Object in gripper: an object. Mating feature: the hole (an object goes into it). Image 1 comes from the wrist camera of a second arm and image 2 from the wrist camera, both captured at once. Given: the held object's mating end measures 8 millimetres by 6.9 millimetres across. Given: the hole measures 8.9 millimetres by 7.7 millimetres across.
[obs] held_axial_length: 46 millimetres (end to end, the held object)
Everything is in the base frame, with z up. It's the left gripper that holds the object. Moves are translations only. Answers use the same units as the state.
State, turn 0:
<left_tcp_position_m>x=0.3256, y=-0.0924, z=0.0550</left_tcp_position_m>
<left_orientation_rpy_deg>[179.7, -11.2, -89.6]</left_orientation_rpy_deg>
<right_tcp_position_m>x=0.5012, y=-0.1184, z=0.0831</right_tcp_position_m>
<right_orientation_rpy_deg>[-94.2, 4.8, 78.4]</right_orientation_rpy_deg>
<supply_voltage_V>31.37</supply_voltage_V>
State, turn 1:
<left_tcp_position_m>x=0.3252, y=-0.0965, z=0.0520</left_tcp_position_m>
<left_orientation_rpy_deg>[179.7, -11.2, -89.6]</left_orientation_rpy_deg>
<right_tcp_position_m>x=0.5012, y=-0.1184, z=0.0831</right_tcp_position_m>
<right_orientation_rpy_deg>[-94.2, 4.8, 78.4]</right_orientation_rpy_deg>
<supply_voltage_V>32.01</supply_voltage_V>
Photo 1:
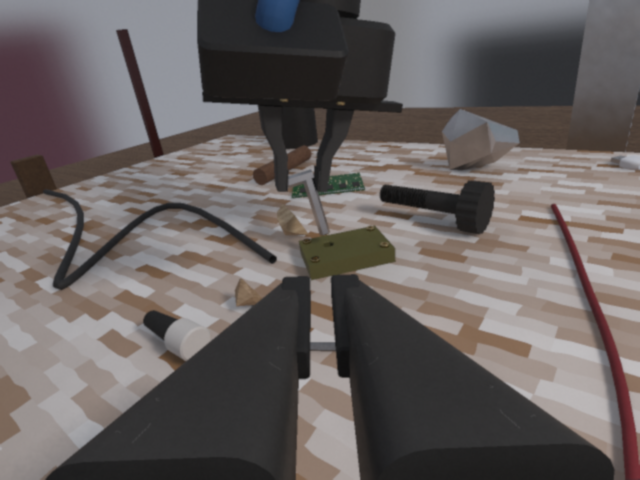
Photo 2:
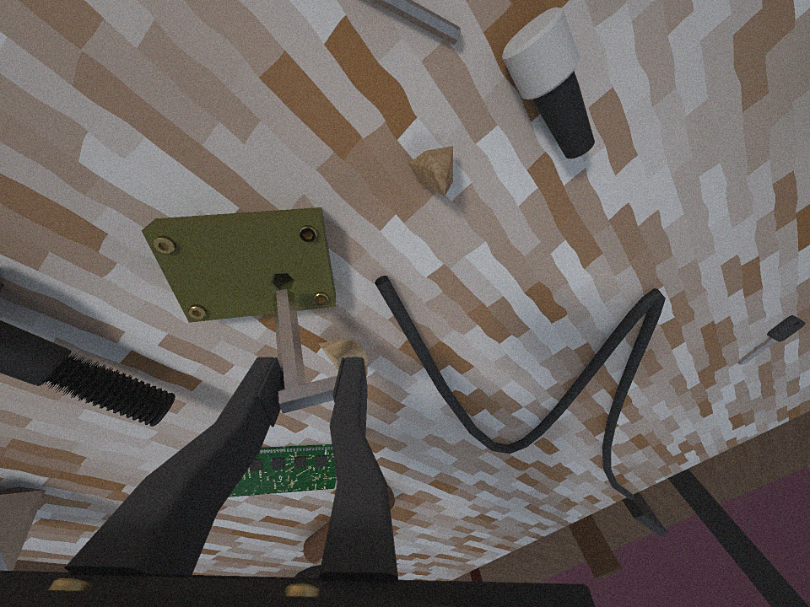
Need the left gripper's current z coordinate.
0.0520
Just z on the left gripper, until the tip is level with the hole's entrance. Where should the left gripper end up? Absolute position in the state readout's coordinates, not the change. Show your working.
Now at x=0.3252, y=-0.0965, z=0.0520
Move by x=0.0000, y=0.0000, z=-0.0078
x: 0.3252 + 0.0000 = 0.3252
y: -0.0965 + 0.0000 = -0.0965
z: 0.0520 - 0.0078 = 0.0442
Answer: x=0.3252, y=-0.0965, z=0.0442
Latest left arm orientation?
[179.7, -11.2, -89.6]
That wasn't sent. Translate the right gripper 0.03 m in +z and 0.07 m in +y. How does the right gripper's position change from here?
x=0.0000, y=0.0700, z=0.0300
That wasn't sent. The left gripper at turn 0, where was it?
x=0.3256, y=-0.0924, z=0.0550
